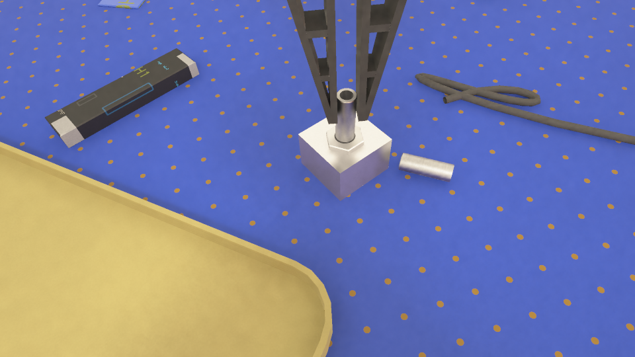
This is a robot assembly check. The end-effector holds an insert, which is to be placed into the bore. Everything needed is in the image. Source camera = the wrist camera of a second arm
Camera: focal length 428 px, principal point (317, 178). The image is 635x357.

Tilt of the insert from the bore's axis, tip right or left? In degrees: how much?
left, 1.4°

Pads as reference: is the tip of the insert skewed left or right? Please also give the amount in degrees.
left, 1.5°

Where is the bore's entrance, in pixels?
(344, 135)

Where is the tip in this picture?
(344, 134)

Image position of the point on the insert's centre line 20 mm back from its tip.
(346, 103)

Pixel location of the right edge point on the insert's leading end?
(354, 134)

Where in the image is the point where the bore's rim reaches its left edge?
(334, 135)

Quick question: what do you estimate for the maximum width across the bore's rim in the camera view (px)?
21 px

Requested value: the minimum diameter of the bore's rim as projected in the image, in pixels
15 px

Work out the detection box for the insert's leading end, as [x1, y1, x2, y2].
[335, 127, 354, 142]

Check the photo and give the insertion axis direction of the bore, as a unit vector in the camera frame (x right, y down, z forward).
[0.05, 0.61, 0.79]

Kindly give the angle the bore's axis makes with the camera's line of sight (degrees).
43.5°

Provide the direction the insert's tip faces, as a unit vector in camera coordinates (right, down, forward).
[0.02, 0.57, 0.82]

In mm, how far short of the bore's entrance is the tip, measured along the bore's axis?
0.7 mm

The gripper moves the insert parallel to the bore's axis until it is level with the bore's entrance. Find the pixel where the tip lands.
(344, 135)

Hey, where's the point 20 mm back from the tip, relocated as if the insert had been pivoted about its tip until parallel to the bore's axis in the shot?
(345, 101)
